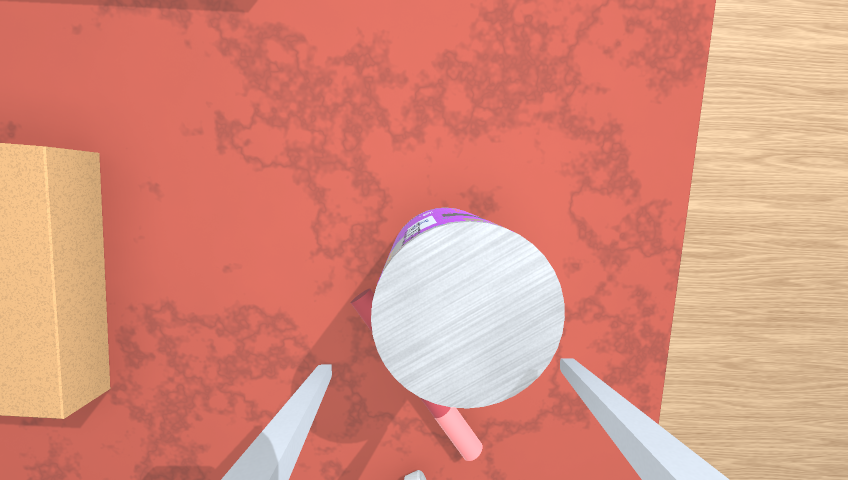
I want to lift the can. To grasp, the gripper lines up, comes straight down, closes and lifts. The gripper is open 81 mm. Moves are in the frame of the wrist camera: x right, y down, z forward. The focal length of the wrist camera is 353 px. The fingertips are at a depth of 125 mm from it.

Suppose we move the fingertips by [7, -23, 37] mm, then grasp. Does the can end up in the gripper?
Yes.

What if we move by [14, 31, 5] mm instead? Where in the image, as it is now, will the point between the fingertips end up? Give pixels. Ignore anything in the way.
[483, 447]

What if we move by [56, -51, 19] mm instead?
[579, 225]

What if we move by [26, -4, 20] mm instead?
[506, 340]

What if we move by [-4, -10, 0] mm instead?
[434, 337]

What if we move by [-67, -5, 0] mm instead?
[256, 352]

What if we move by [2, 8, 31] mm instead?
[445, 359]
